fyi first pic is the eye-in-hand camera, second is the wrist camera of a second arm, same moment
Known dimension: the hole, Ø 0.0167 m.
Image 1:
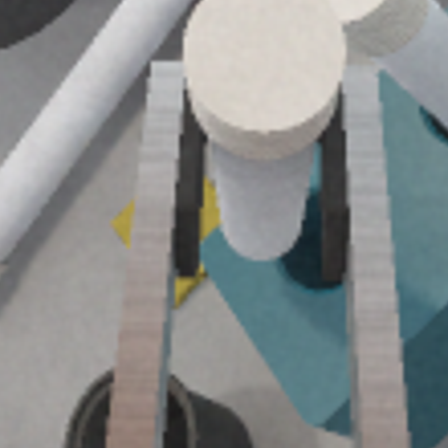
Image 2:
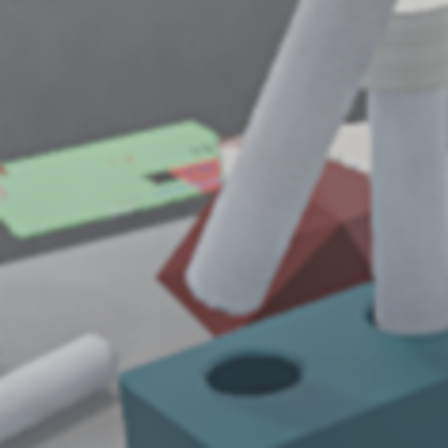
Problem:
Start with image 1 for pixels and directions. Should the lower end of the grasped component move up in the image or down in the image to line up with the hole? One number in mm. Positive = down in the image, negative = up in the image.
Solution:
-2.1

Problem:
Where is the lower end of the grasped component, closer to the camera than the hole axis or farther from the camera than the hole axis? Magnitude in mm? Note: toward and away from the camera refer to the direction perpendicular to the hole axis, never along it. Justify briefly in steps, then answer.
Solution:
Image 1: leading end at (261, 218), hole at (320, 238)
Image 2: leading end at (222, 291), hole at (253, 371)
Let g be the gap along the axis, d the offset away from image 1's camera, and s the offset downward in image 1
s ≈ 2.1 mm
In image 1 it looks 10.0 mm out along the axis: 0.45 g + 0.9 d - 0.01 s = 10.0
In image 2 it looks 13.8 mm out along the axis: 0.89 g + 0.27 d - 0.37 s = 13.8
Solving: g = 15.3 mm, d = 3.5 mm
Final answer: 3.5 mm farther

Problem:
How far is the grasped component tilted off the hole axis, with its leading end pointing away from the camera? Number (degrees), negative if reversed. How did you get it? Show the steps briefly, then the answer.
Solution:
Leading end at (261, 218)
50 mm back along its center line: (262, 158)
If it were straight, that would be at (108, 130)
The difference has a component of 128.6 px closer to the camera
At about 6.21 px/mm, that's 128.6 / 6.21 = 20.7 mm
Its rear end leans asin(20.7 / 50) = 24° that way, so its leading end points farther from the camera
Final answer: +24
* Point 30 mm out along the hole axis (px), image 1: (245, 193)
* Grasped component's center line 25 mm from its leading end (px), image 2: (276, 168)
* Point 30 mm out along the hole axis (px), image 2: (240, 210)
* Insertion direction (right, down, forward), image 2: [0.12, 0.92, 0.38]
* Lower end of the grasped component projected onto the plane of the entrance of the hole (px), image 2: (229, 371)
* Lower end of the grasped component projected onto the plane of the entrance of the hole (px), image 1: (298, 240)
